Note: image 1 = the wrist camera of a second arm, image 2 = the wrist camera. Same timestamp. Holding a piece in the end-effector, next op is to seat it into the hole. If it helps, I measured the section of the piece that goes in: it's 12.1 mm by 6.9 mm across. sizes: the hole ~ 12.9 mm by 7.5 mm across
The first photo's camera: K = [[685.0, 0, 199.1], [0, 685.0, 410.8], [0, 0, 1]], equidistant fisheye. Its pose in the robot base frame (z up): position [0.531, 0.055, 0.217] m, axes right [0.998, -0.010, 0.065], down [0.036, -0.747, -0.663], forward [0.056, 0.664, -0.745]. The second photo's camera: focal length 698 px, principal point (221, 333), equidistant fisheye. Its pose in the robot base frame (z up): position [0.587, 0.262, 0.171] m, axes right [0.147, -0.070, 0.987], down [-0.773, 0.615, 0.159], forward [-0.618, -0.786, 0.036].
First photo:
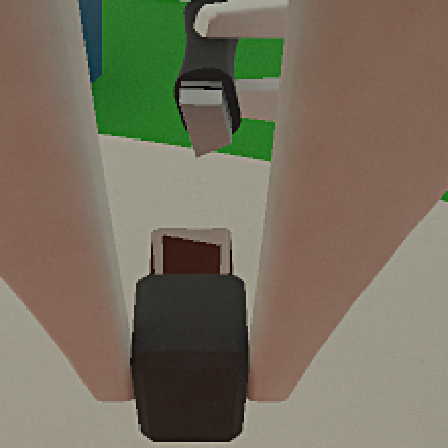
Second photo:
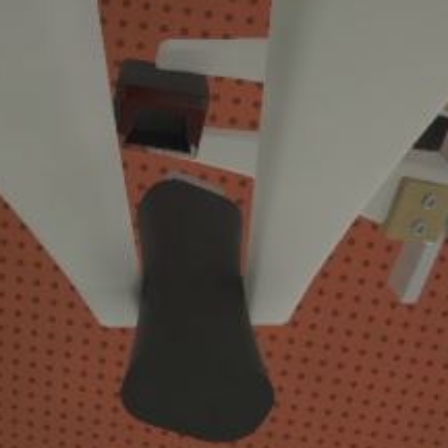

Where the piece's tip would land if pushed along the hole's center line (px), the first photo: (209, 250)
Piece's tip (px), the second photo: (188, 196)
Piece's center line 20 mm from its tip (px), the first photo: (209, 76)
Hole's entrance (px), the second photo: (160, 130)
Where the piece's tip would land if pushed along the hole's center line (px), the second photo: (181, 122)
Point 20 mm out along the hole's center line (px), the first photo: (192, 184)
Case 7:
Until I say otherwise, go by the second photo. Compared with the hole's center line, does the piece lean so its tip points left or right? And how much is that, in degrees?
1° right
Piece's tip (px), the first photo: (207, 127)
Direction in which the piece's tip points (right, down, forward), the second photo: [-0.06, -0.61, 0.79]
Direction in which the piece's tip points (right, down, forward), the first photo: [-0.03, 0.82, -0.57]
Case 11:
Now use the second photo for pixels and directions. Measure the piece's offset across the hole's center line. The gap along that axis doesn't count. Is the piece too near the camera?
Yes
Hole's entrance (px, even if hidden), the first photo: (192, 269)
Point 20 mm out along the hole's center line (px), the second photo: (160, 175)
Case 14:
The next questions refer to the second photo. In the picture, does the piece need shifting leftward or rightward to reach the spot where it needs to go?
It needs shifting leftward.
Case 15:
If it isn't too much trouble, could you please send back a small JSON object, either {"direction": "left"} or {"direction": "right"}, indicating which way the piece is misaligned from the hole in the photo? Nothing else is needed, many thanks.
{"direction": "right"}
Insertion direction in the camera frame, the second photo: [-0.08, -0.63, 0.77]
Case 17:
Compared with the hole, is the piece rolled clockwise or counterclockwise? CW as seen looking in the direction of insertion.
Clockwise
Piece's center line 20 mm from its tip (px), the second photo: (191, 263)
